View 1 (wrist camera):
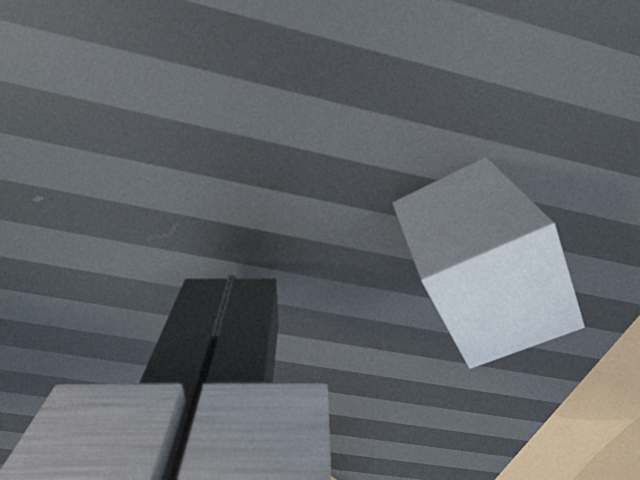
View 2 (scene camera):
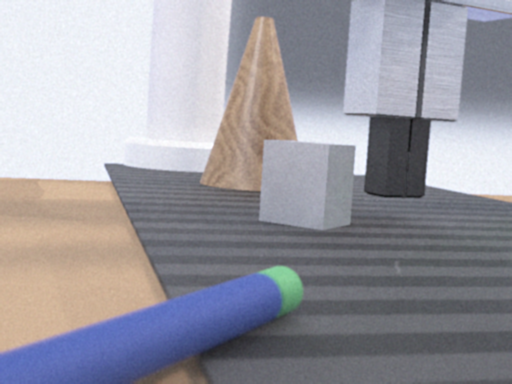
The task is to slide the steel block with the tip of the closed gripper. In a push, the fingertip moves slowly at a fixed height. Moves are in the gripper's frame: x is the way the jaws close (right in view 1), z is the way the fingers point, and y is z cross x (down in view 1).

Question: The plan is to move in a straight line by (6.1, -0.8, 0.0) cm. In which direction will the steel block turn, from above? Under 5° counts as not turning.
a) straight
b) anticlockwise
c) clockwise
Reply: b

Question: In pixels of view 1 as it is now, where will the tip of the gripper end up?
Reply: (482, 272)

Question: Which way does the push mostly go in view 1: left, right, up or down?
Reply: right

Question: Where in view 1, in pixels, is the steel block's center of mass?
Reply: (478, 258)
